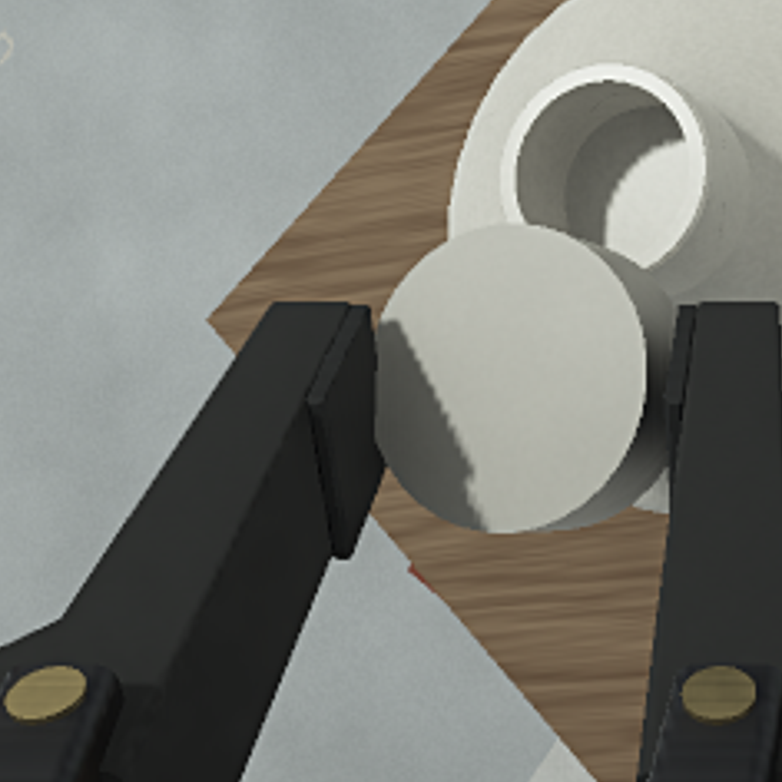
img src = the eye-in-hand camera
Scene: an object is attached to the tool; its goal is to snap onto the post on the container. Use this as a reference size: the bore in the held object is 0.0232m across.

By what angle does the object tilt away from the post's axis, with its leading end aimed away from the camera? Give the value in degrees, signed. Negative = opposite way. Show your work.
If it were straight, the object would be seen about 25° from end-on
It's seen about 26° from end-on
Its back end leans 26 - 25 = 1° farther from the camera, so its leading end points closer to the camera
So: -1
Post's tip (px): (601, 172)
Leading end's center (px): (558, 384)
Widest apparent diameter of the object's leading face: 290 px
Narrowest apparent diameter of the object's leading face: 261 px
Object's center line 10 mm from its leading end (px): (510, 377)
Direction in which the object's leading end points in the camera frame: [0.29, 0.13, 0.95]
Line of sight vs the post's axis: 25°
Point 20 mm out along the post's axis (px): (509, 129)
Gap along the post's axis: 1.6 mm
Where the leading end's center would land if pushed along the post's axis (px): (565, 385)
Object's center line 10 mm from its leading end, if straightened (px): (512, 377)
